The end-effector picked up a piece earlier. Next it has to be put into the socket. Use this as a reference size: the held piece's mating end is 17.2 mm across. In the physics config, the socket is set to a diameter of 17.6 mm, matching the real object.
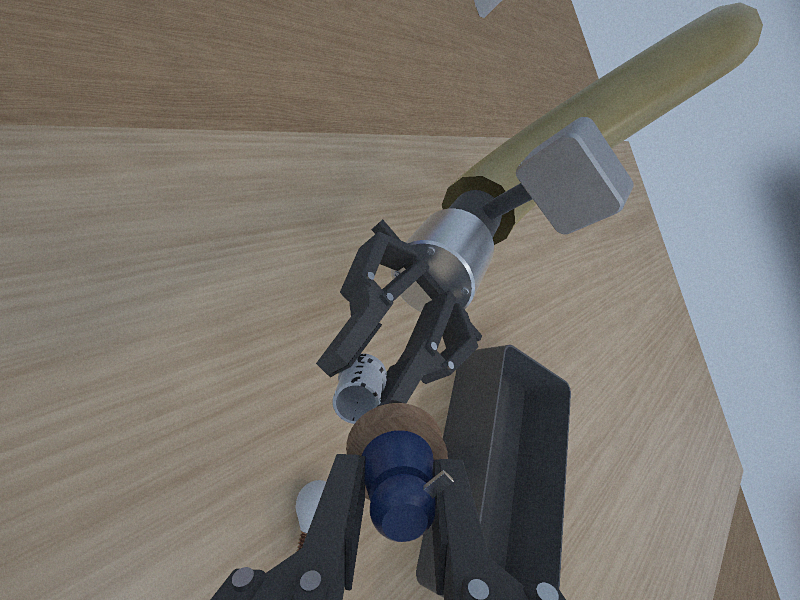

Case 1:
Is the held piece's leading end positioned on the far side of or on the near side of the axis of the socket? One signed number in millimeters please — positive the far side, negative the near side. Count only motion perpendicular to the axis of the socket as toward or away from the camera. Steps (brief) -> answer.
Tip at [391, 417], socket at [356, 403]
Gap along the axis ≈ 1.4 mm
Pushed straight in, it lands at [391, 415]
Its miss has a component of 6.0 px to the far side
Scale that way ≈ 2.03 px/mm
Offset = 6.0 / 2.03 = 3.0 mm
Answer: 3.0
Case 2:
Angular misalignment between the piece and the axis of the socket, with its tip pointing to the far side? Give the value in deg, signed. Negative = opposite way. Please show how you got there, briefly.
Tip at [391, 417]
50 mm back along its center line: [403, 507]
If it were straight, that would be at [384, 508]
The difference has a component of 2.9 px to the near side
At about 2.67 px/mm, that's 2.9 / 2.67 = 1.1 mm
Its tail end leans asin(1.1 / 50) = 1° that way, so its tip points to the far side
Answer: 1
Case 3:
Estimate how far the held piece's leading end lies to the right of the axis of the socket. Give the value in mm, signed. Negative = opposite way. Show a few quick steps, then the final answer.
Tip at [391, 417], socket at [356, 403]
Gap along the axis ≈ 1.4 mm
Pushed straight in, it lands at [391, 415]
Its miss has a component of 36.5 px right
Scale that way ≈ 2.29 px/mm
Offset = 36.5 / 2.29 = 15.9 mm
Answer: 15.9
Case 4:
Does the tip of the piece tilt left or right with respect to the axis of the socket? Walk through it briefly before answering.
Tip at [391, 417]
50 mm back along its center line: [403, 507]
If it were straight, that would be at [384, 508]
The difference has a component of 18.4 px right
At about 3.25 px/mm, that's 18.4 / 3.25 = 5.7 mm
Its tail end leans asin(5.7 / 50) = 7° that way, so its tip points left
Answer: Left
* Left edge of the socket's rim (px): [336, 400]
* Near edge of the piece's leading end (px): [393, 400]
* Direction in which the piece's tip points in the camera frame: [-0.10, -0.26, 0.96]
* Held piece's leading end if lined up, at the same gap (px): [355, 405]
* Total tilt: 7 degrees
